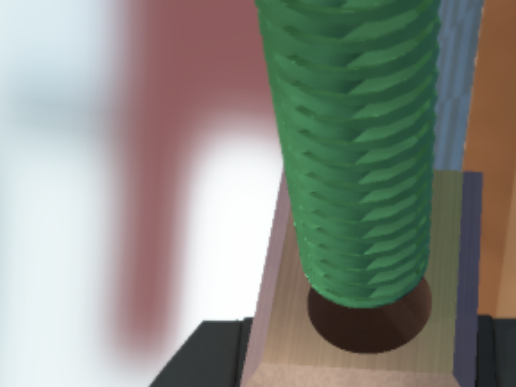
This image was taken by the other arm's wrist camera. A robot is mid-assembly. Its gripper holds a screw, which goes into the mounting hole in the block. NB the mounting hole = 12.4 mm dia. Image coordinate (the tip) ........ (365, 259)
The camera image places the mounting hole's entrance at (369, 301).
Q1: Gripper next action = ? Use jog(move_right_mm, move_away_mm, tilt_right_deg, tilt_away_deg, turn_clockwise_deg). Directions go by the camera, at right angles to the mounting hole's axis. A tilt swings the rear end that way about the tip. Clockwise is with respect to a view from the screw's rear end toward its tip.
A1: jog(0.1, -0.1, 0, 0, 0)
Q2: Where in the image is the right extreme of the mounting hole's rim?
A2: (431, 297)
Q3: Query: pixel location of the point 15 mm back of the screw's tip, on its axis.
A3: (357, 130)
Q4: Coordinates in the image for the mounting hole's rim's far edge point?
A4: (366, 252)
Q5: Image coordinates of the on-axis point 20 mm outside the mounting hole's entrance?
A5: (359, 143)
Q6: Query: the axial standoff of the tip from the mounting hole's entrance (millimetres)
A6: 6
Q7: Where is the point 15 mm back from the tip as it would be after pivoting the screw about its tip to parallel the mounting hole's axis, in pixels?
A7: (356, 130)
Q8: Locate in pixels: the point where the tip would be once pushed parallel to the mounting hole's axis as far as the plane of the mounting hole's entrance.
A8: (368, 300)
